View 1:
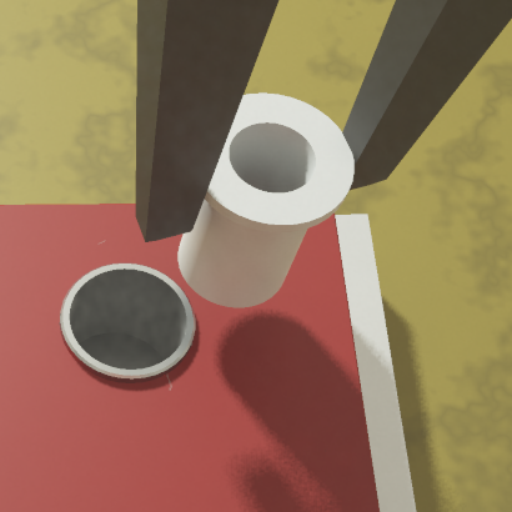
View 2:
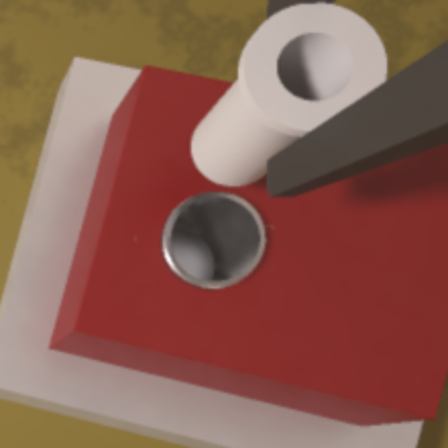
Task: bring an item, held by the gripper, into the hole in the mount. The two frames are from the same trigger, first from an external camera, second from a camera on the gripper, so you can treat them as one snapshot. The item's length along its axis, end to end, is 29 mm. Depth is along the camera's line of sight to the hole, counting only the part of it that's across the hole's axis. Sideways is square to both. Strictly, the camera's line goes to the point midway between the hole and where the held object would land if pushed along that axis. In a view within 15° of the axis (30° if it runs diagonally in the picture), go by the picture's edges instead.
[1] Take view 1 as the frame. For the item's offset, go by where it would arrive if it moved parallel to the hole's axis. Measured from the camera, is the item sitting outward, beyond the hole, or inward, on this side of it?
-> Outward
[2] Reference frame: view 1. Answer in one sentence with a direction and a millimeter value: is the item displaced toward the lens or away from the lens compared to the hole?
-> It is displaced 9 mm away from the lens.
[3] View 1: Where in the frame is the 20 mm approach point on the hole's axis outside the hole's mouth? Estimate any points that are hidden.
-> (140, 254)
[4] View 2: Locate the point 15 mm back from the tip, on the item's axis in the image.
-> (272, 108)
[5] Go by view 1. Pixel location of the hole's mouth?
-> (127, 318)
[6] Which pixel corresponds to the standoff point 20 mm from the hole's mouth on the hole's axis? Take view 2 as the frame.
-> (261, 207)
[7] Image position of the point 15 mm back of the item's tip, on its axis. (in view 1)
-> (252, 209)
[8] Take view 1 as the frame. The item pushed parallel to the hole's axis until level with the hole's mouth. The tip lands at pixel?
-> (222, 293)
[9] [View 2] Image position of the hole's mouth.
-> (215, 238)
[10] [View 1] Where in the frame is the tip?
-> (232, 261)
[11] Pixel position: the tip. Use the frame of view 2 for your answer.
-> (234, 146)
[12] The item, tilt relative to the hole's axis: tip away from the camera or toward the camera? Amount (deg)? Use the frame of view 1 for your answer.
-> 1 degree toward
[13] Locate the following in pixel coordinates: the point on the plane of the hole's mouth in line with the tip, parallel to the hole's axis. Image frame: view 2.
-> (212, 166)
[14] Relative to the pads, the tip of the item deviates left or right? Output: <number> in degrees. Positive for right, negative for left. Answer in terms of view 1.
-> -5
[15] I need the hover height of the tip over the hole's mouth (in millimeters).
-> 10
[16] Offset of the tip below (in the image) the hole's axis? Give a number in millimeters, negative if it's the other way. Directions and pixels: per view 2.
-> -14
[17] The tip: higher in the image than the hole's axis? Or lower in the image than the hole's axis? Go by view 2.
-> Higher
